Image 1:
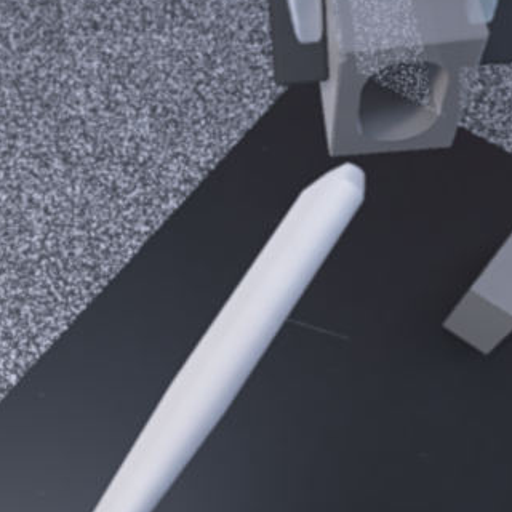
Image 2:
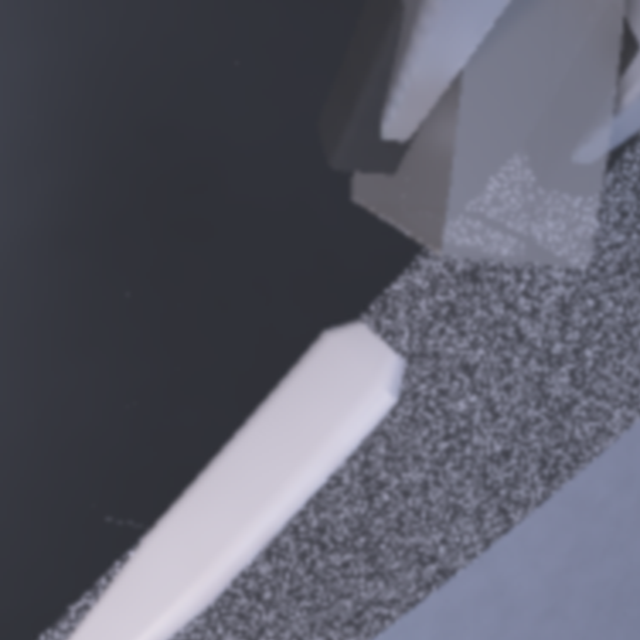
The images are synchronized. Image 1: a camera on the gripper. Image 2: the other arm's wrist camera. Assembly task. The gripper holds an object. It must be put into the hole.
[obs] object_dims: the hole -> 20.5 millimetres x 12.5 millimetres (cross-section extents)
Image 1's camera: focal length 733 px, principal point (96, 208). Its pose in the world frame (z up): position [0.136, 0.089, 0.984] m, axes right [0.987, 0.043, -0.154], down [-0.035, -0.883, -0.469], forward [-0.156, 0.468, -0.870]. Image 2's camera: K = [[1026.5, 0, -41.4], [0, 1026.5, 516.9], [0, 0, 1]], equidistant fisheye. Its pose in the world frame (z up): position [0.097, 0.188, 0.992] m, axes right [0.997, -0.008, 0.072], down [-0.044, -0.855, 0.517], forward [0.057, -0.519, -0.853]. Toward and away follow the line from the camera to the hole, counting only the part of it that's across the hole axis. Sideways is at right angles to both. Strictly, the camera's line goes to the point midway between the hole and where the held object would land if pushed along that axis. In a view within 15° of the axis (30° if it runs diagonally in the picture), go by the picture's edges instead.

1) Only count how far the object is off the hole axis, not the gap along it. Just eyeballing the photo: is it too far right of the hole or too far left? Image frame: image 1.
It's too far left.
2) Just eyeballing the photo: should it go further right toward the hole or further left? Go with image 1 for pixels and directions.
It should go further right.
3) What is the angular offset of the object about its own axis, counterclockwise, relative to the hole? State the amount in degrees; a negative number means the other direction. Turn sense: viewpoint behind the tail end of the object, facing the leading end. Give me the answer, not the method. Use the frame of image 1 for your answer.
-29
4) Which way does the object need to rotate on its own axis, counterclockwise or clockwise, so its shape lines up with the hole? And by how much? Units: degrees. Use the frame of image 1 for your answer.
counterclockwise, 29 degrees
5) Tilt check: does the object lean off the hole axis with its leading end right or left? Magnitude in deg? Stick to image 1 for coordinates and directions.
right, 34 degrees
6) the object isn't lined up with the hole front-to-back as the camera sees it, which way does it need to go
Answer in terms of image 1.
back, away from the camera
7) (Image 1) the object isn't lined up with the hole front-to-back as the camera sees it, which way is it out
forward, toward the camera
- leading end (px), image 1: (345, 175)
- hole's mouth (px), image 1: (400, 103)
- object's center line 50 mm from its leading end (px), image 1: (153, 462)
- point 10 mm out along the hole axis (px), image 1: (410, 156)
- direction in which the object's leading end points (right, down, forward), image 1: [0.59, -0.76, 0.26]
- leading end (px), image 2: (382, 340)
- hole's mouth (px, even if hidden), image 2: (463, 231)
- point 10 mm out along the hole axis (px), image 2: (451, 308)
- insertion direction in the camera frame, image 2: [-0.01, -0.87, -0.49]
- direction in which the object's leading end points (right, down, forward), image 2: [0.56, -0.71, -0.43]
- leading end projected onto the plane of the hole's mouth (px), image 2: (397, 230)
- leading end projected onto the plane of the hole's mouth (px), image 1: (334, 101)
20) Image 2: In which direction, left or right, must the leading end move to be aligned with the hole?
right
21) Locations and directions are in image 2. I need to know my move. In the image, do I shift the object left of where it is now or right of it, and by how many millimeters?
Right of it, 8 mm
